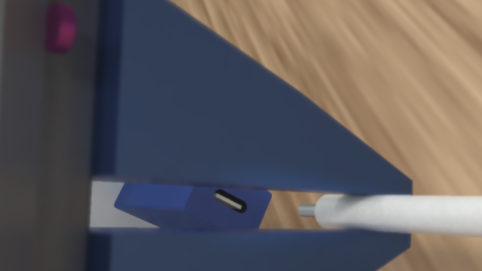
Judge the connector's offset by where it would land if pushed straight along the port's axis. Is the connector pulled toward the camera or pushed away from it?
pulled

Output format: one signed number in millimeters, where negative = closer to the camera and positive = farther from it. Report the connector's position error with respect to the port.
-2

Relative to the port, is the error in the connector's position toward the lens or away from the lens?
Toward the lens

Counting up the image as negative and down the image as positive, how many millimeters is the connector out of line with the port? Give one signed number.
+1 mm

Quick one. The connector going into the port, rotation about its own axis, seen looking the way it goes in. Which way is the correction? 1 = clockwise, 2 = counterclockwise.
1

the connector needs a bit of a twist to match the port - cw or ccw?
cw
